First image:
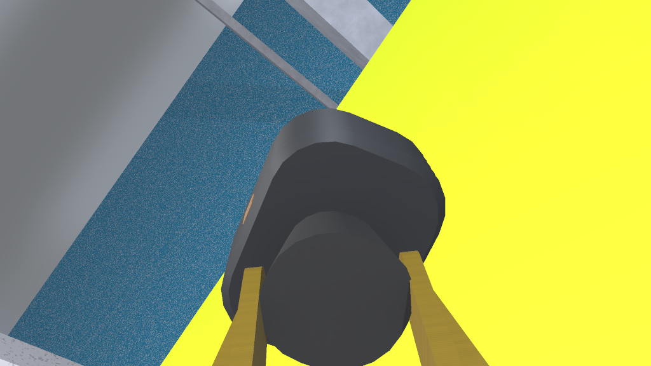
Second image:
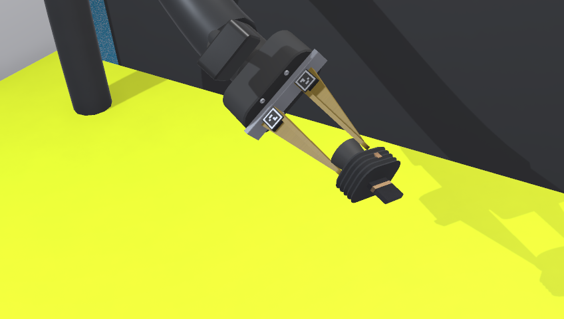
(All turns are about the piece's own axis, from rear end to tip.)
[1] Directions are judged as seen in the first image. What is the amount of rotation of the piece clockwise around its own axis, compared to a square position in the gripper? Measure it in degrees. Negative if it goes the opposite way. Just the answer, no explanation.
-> +28
